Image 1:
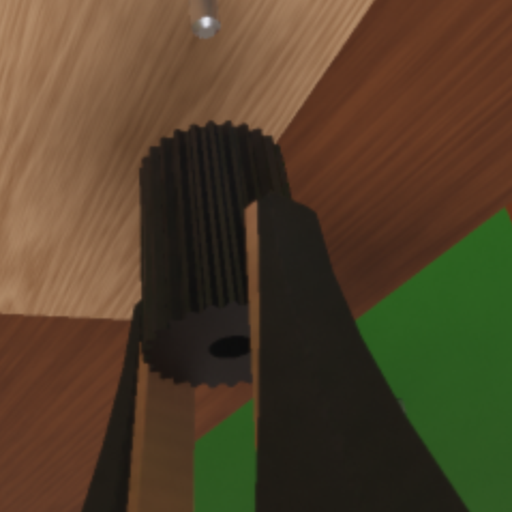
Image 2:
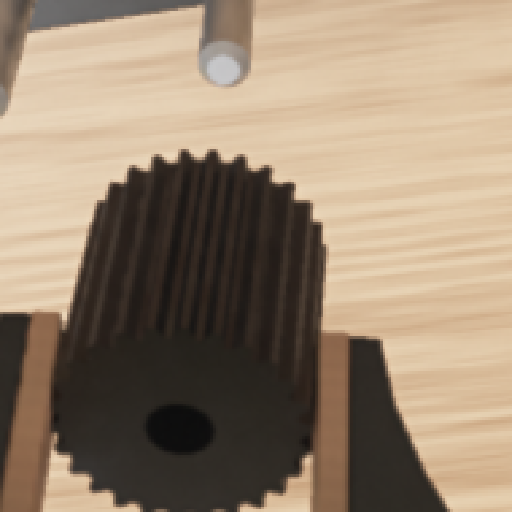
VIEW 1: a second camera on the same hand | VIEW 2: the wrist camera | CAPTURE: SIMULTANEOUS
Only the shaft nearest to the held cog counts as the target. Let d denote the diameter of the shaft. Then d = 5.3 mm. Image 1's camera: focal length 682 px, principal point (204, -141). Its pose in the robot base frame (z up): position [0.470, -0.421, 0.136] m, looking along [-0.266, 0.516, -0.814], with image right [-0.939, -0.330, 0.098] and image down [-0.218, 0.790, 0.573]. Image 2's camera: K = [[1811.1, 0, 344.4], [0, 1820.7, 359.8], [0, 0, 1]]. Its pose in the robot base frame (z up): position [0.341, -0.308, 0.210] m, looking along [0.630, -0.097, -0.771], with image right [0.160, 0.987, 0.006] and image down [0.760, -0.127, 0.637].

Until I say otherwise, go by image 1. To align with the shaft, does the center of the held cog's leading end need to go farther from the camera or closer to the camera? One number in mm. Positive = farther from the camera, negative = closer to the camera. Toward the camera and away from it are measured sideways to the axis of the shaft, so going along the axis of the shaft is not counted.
1.5
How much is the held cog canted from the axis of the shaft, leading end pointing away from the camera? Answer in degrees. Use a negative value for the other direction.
3
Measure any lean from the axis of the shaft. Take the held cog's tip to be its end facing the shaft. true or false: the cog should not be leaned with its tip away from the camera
true
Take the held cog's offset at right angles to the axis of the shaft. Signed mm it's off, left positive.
1.8 mm
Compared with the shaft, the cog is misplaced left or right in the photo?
Left
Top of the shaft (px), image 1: (206, 32)
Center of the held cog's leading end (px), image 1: (211, 167)
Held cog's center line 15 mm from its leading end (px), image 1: (223, 274)
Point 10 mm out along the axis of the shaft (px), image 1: (212, 79)
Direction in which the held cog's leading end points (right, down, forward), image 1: [-0.09, -0.53, 0.84]
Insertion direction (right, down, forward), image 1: [-0.10, -0.57, 0.81]
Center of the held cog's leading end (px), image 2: (208, 247)
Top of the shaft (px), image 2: (223, 70)
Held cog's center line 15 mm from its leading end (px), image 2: (190, 360)
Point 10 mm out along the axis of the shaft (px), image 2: (218, 125)
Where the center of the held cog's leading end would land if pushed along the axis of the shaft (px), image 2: (222, 91)
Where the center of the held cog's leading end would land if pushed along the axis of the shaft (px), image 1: (195, 28)
